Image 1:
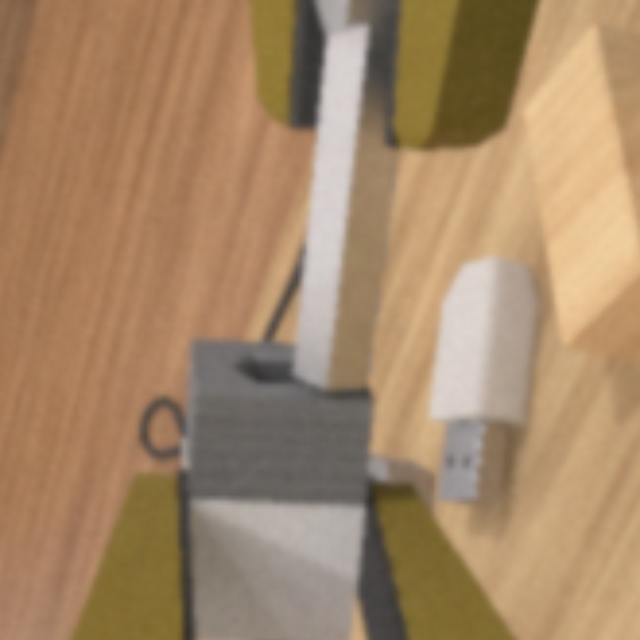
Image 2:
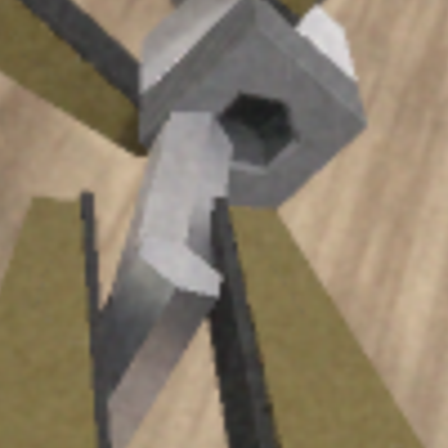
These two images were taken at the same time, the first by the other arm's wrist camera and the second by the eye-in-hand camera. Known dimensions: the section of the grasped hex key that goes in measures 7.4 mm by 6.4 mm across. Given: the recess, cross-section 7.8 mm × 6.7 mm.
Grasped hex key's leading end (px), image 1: (332, 375)
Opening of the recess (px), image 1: (279, 368)
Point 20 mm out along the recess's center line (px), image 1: (296, 148)
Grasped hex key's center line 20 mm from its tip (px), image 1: (357, 159)
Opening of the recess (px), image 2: (253, 133)
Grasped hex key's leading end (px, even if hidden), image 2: (192, 144)
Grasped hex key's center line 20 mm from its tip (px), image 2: (173, 230)
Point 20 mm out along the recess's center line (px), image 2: (266, 238)
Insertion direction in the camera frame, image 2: [0.01, -0.36, 0.93]
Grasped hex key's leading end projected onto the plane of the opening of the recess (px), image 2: (192, 139)
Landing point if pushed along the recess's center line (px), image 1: (331, 385)

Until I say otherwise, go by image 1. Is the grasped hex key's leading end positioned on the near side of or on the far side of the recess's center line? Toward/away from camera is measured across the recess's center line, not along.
Near side

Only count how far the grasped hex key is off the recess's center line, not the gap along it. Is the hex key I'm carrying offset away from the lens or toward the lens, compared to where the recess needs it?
It's offset toward the lens.

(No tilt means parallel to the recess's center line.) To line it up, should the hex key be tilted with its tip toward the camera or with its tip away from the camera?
Tilt it 7° with its tip toward the camera.

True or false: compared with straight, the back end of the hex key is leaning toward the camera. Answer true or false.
true

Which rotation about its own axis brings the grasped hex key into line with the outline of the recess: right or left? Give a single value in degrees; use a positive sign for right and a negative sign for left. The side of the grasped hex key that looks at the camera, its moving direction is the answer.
-15

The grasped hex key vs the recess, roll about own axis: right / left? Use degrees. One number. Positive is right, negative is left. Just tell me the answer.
15

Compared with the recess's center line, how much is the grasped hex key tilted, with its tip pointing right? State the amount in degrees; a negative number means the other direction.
-1

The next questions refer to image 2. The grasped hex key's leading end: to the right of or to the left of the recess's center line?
Left

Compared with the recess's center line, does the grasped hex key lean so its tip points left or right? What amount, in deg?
Right, 5°
